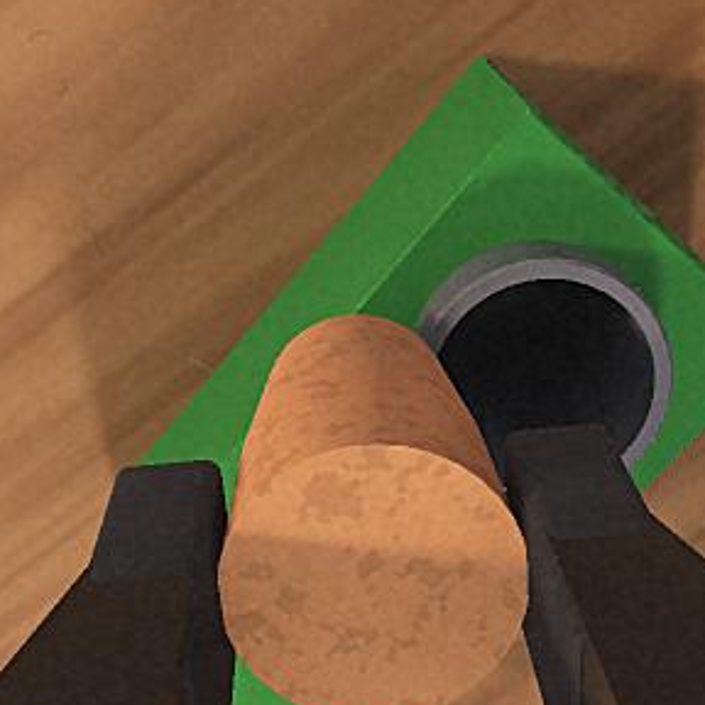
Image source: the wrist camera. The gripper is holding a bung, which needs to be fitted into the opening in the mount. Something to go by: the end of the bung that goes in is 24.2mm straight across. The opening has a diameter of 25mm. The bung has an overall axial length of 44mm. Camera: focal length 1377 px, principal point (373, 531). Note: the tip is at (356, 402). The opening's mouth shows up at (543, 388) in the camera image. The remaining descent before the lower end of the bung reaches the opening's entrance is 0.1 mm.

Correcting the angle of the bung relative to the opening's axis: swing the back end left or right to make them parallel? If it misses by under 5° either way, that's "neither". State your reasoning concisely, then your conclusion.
Tip at (356, 402)
30 mm back along its center line: (367, 518)
If it were straight, that would be at (367, 518)
The difference has a component of 0.0 px left
At about 10.97 px/mm, that's 0.0 / 10.97 = 0.0 mm
Its back end leans asin(0.0 / 30) = 0° that way
=> neither
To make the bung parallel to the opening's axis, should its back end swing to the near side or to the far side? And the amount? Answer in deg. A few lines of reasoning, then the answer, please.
Tip at (356, 402)
30 mm back along its center line: (367, 518)
If it were straight, that would be at (367, 518)
The difference has a component of 0.0 px to the near side
At about 9.98 px/mm, that's 0.0 / 9.98 = 0.0 mm
Its back end leans asin(0.0 / 30) = 0° that way
=> 0°
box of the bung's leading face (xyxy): [266, 314, 447, 484]
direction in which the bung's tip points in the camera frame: [-0.04, -0.44, 0.90]
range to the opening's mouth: 15.4 cm
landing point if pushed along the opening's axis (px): (356, 401)
